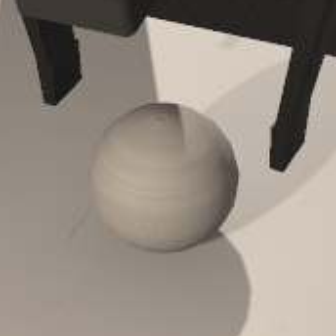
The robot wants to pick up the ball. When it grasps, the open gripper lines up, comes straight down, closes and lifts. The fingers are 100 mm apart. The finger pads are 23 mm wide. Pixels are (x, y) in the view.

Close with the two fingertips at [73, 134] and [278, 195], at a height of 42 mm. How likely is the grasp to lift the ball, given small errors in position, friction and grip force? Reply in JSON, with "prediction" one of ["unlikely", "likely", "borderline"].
{"prediction": "borderline"}
